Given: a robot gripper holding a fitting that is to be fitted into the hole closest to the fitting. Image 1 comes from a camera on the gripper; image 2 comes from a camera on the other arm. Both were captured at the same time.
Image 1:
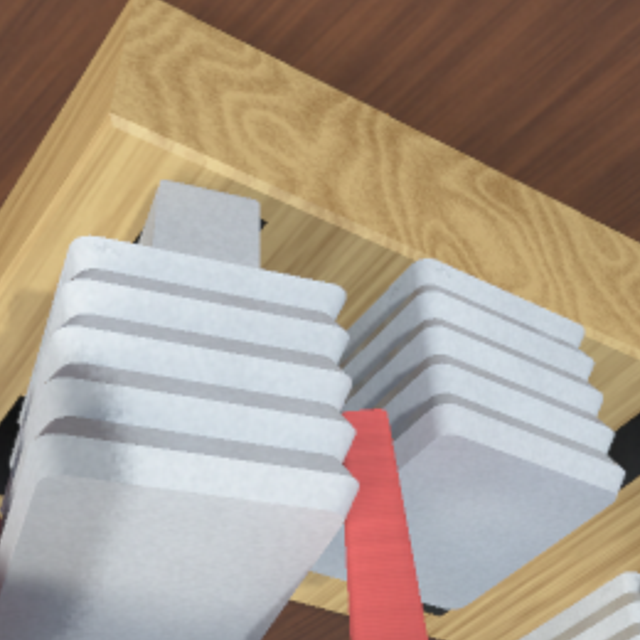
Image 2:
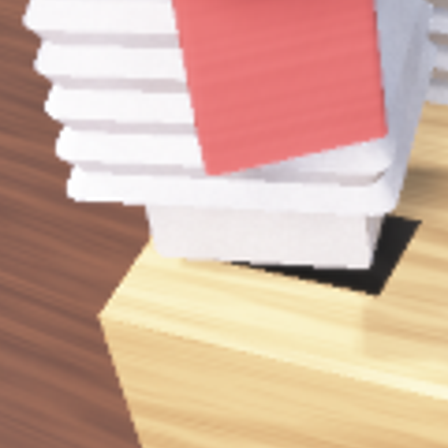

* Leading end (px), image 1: [184, 254]
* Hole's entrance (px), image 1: [174, 265]
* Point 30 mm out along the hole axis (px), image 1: [152, 448]
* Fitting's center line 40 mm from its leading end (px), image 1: [161, 522]
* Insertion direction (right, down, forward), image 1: [-0.06, -0.64, 0.76]
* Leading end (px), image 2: [274, 228]
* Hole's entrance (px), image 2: [299, 236]
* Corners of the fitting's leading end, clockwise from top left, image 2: [188, 190], [385, 200], [366, 269], [163, 257]
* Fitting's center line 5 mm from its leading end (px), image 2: [269, 199]
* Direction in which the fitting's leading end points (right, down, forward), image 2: [0.01, 0.71, 0.71]
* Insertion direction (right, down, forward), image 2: [0.04, 0.69, 0.72]
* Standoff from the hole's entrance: 0.7 mm
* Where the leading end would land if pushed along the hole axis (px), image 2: [275, 232]
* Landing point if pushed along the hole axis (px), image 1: [184, 251]

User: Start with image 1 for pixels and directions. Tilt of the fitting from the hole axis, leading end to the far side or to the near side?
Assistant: Near side

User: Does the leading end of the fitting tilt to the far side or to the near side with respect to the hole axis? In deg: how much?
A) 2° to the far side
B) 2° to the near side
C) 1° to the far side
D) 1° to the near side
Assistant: B

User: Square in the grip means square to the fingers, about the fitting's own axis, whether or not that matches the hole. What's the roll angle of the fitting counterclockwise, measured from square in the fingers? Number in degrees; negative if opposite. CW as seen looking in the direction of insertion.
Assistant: -24

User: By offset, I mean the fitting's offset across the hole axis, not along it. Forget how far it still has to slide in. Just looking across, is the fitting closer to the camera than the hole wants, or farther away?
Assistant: closer

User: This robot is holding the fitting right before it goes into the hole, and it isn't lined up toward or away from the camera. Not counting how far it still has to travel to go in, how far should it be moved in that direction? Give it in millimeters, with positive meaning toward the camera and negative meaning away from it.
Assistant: -3.1 mm

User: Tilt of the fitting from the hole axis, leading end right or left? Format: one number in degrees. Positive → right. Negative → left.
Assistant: -1

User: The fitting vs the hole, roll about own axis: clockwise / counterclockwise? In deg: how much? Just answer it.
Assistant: Counterclockwise, 13°

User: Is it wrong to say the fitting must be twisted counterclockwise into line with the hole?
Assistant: Yes

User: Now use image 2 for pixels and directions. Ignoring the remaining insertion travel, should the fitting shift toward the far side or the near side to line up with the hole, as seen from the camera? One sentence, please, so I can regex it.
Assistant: It should shift toward the near side.

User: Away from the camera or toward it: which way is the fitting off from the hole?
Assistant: away

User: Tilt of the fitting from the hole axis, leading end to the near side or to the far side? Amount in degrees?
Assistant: Near side, 1°

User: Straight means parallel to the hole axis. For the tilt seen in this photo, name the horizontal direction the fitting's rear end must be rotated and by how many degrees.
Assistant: Left, 2°
